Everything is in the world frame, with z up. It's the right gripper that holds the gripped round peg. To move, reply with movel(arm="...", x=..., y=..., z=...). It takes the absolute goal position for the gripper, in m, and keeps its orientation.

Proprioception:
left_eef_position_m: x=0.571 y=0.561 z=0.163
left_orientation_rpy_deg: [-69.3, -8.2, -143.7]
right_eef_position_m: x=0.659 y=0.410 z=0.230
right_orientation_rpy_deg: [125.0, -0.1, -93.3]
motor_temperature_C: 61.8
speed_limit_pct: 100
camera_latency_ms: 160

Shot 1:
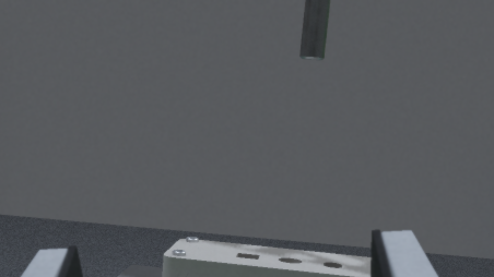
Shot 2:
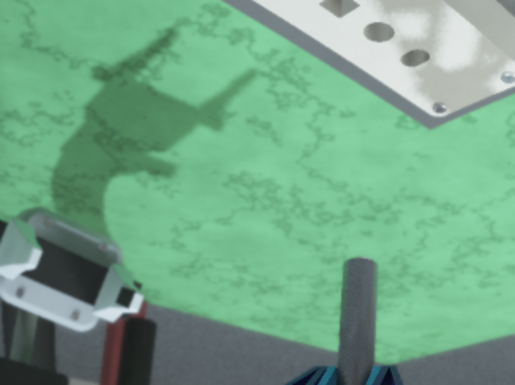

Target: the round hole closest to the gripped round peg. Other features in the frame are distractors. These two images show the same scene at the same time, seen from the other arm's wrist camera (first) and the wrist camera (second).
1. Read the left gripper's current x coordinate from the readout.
0.571 m

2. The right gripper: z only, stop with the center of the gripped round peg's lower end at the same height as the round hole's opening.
movel(arm="right", x=0.659, y=0.410, z=0.157)

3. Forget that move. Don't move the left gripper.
movel(arm="left", x=0.571, y=0.561, z=0.163)

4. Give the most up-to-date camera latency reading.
160 ms
